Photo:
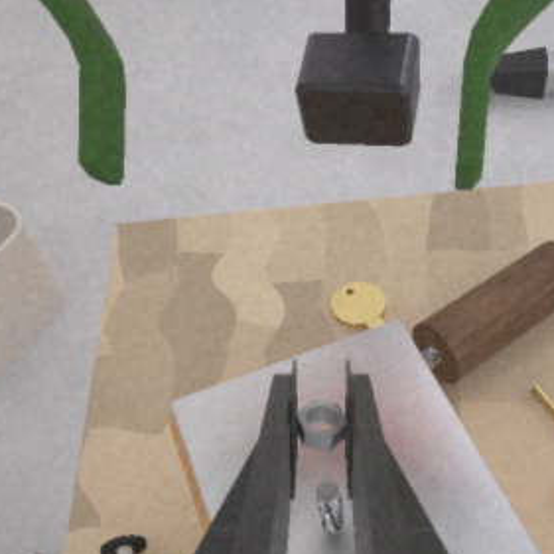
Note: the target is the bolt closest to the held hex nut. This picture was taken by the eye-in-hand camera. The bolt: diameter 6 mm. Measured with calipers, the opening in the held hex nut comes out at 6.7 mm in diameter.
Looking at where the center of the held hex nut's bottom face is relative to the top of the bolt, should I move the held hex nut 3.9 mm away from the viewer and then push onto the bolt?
Not yet. That move goes the wrong way. Tilt the held hex nut's tail end 10.7° to the left and 8.1° toward the viewer, pivoting on its leading end. Move the held hex nut 3.9 mm toward the viewer. Then push it straight on.
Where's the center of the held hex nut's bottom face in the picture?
(320, 433)
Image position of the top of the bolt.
(327, 491)
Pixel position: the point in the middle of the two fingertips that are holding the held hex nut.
(321, 405)
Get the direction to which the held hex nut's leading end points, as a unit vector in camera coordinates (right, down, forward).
[-0.08, 0.65, 0.75]
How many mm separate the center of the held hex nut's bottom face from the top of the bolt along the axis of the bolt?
20.5 mm
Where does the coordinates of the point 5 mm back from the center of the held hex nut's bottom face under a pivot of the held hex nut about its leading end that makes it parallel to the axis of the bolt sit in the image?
(318, 421)
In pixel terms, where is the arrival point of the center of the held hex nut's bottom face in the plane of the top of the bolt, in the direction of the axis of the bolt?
(327, 476)
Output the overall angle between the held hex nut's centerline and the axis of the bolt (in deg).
13.4
